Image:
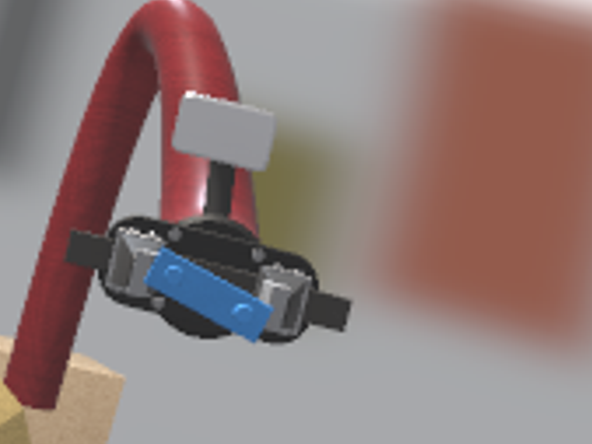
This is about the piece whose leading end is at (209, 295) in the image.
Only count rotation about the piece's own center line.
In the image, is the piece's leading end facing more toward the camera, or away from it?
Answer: Toward
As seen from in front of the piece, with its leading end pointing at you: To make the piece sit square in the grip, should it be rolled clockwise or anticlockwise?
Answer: Anticlockwise
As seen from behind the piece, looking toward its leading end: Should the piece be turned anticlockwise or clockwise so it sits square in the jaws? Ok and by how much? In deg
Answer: Clockwise, 14°
